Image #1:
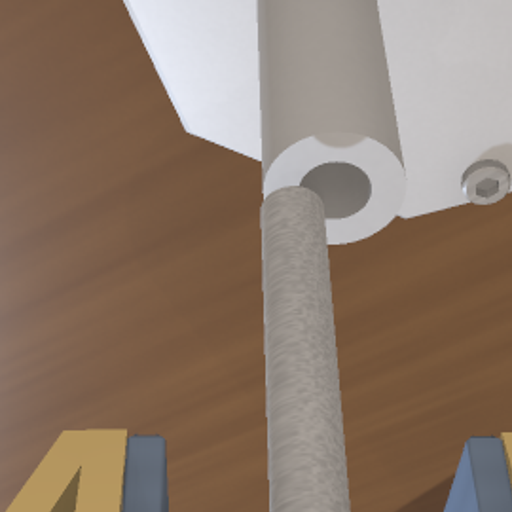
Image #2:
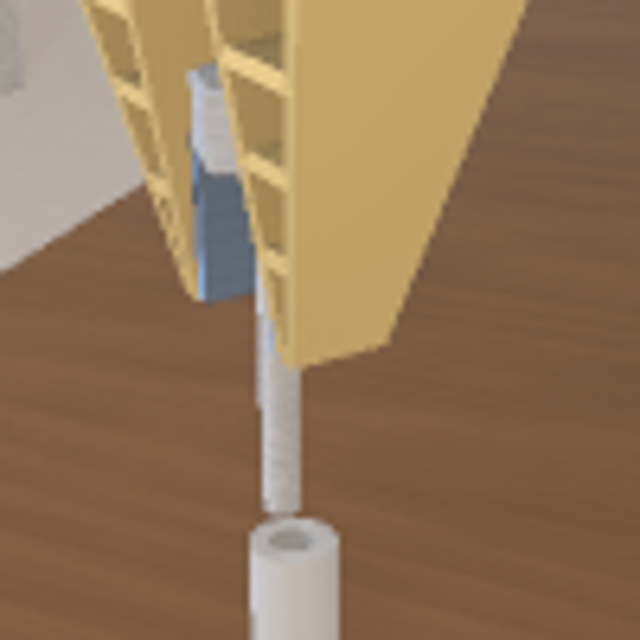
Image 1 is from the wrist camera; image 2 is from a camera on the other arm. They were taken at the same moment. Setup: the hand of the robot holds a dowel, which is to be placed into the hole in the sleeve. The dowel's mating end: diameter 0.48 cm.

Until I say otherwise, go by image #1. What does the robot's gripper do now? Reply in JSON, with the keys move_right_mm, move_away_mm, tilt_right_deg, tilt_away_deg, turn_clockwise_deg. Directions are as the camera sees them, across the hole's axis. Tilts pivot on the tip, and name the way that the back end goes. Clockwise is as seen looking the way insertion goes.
{"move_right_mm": 3.3, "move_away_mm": 1.0, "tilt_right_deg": 0, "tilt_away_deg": 0, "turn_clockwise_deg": 0}
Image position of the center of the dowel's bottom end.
[292, 210]
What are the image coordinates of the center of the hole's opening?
[335, 191]
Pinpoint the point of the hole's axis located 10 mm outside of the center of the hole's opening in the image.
[343, 282]
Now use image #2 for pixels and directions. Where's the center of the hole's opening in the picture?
[293, 540]
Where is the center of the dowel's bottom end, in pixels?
[283, 506]
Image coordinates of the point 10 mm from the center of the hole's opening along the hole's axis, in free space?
[291, 469]
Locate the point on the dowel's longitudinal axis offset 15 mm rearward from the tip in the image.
[280, 399]
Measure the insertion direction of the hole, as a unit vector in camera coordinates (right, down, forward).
[0.09, 0.86, 0.51]
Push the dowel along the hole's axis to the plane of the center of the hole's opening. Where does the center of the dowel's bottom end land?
[283, 527]
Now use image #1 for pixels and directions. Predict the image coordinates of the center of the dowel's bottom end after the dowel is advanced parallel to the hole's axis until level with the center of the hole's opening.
[290, 184]
